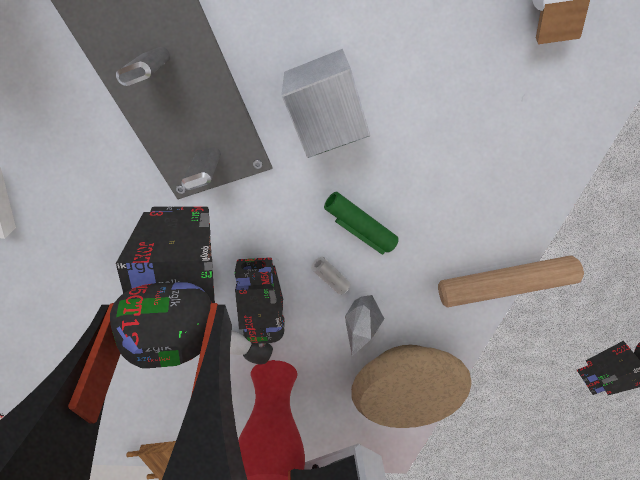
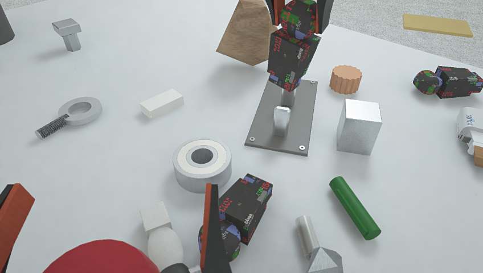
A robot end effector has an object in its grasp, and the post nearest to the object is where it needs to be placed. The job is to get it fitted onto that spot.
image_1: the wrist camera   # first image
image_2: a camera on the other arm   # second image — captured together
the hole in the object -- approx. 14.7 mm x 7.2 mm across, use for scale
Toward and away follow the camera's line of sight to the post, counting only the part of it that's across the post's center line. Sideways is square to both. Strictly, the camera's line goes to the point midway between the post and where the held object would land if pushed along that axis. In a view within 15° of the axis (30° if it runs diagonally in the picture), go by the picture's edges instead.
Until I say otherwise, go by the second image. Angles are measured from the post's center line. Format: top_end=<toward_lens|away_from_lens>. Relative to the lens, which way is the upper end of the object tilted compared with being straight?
top_end=toward_lens

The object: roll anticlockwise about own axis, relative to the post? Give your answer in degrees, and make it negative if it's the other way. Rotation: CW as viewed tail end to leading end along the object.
-24

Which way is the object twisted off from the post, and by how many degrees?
Clockwise, 24°

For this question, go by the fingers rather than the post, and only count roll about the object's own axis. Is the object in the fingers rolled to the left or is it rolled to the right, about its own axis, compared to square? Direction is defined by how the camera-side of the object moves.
Left

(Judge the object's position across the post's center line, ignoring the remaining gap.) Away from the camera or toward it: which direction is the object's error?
Toward the camera.

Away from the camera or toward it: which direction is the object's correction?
Away from the camera.

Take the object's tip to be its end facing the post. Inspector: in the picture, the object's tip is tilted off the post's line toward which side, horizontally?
Left

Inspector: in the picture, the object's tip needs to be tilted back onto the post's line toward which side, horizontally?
Right
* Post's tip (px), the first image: (195, 182)
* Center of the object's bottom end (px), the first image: (181, 220)
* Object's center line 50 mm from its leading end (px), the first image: (165, 316)
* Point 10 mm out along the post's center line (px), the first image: (190, 194)
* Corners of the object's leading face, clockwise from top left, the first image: (150, 206), (208, 205), (210, 233), (155, 235)
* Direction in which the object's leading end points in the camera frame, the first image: [-0.18, -0.59, 0.79]
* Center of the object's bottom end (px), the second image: (283, 83)
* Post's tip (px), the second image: (282, 108)
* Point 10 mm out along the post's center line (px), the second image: (283, 98)
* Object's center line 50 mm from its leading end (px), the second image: (300, 22)
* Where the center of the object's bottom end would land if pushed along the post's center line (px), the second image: (280, 109)
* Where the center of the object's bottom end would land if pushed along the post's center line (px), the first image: (195, 188)
